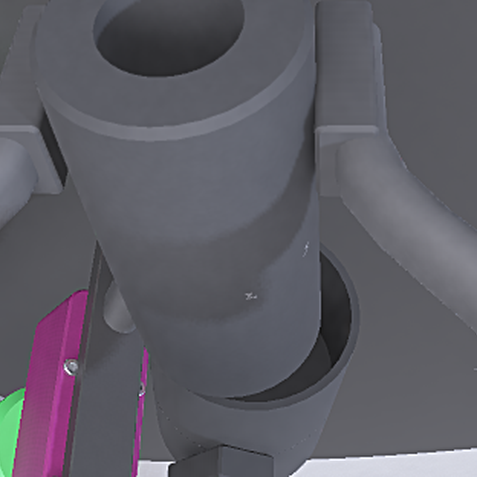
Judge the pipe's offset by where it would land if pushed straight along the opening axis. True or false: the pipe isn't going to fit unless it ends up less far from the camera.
False
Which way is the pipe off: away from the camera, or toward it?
toward
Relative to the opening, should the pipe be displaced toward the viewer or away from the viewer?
Away from the viewer
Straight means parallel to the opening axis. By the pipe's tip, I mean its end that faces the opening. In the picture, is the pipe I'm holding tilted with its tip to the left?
No
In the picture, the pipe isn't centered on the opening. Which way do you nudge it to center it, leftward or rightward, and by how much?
Rightward, 3.8 mm
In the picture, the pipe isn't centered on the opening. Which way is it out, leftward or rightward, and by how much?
Leftward, 3.8 mm
